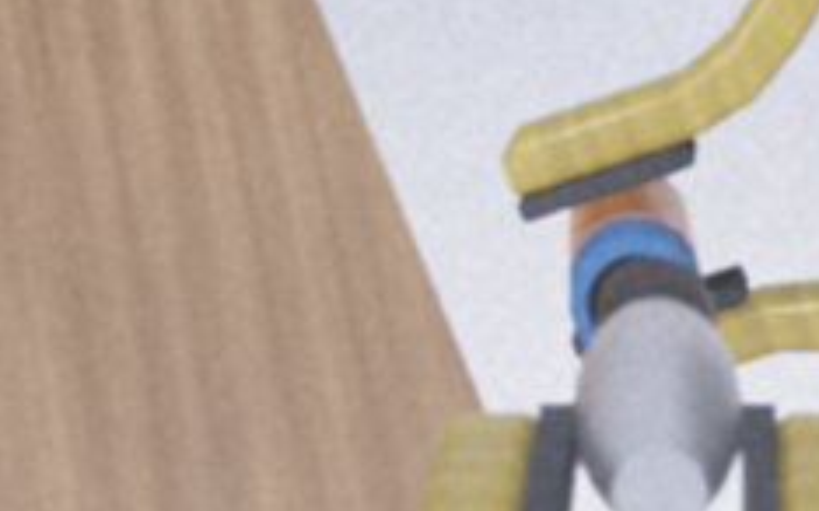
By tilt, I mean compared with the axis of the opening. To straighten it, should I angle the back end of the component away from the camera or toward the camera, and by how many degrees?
Toward the camera, 2 degrees
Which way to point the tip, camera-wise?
Away from the camera.
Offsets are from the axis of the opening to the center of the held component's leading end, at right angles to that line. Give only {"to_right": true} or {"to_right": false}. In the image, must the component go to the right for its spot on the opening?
{"to_right": false}
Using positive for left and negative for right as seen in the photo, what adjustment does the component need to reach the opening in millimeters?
+1.3 mm
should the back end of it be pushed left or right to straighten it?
right
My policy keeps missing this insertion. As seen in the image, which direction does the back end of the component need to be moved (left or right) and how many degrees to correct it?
Right, 2 degrees
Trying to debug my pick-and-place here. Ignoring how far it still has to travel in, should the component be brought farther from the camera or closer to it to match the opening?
Farther
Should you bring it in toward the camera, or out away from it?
Out away from it
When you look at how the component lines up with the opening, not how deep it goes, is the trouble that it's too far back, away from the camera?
No
